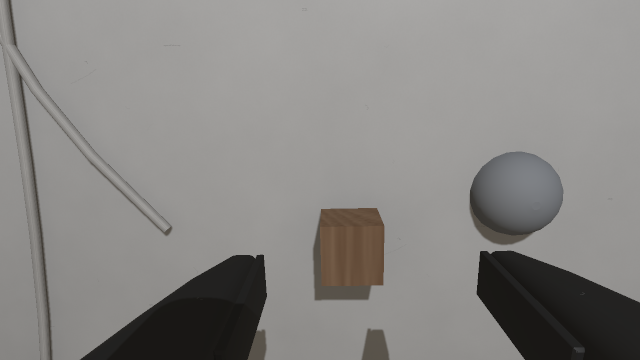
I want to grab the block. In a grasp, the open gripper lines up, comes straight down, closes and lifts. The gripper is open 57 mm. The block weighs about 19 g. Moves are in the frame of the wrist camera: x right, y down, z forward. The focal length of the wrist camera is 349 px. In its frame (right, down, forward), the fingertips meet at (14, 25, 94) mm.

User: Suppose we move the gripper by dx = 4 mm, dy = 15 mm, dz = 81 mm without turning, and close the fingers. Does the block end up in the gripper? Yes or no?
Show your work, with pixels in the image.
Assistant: Open fingertips: (297, 261) and (411, 259)
Their height above the table: 33 mm
Way in: clear.
Between the pads: nothing. They close 4 mm short of it.
Answer: No
